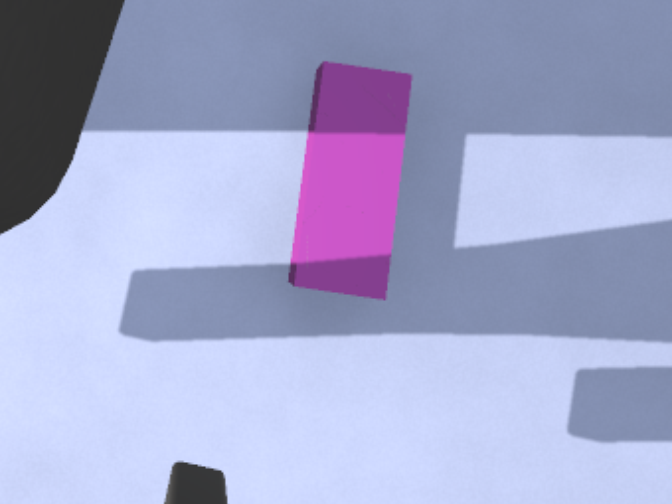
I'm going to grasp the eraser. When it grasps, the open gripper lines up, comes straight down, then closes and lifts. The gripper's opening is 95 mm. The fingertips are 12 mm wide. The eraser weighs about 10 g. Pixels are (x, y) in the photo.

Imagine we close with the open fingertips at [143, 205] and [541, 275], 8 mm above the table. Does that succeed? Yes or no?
Yes
